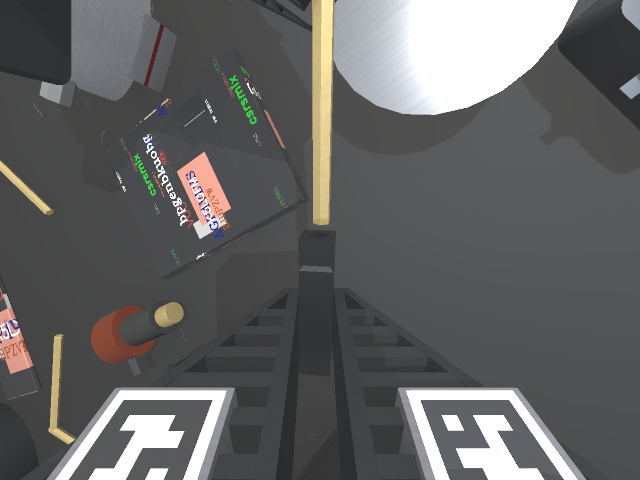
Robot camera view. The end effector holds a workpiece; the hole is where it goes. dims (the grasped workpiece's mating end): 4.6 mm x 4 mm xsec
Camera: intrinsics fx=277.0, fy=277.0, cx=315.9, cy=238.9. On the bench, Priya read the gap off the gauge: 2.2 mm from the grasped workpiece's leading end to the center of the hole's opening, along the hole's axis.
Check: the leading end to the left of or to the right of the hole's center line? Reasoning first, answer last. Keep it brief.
Leading end at (321, 223), hole at (318, 234)
Gap along the axis ≈ 2.2 mm
Pushed straight in, it lands at (321, 231)
Its miss has a component of 2.9 px right
Scale that way ≈ 3.89 px/mm
Offset = 2.9 / 3.89 = 0.7 mm
So: Right

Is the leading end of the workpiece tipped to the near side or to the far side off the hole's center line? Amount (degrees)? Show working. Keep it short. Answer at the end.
If it were straight, the workpiece would be seen about 76° from end-on
It's seen about 68° from end-on
Its tail end leans 76 - 68 = 8° to the near side, so its leading end points to the far side
So: 8 degrees to the far side

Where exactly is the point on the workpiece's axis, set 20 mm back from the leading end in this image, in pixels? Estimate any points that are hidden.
(322, 142)

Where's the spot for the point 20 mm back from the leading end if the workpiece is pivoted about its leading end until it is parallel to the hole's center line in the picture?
(322, 141)

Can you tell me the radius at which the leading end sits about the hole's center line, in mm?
3.7
